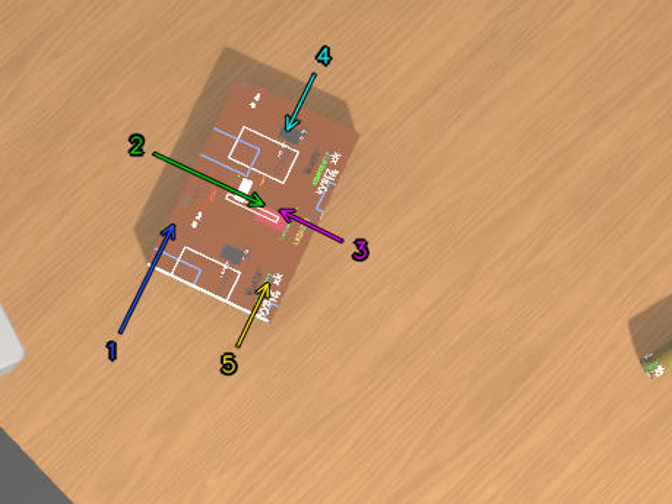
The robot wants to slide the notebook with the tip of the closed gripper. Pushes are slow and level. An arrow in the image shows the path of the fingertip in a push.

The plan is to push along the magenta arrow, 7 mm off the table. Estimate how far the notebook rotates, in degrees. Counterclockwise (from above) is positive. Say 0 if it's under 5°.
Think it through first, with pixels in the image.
The push goes from (341, 240) to (281, 210).
In the image, it goes mostly left.
The center of mass is at (254, 199).
The push's line passes through the center of mass.
Pushing left, through the center of mass, slides it with almost no turn.
Answer: 0
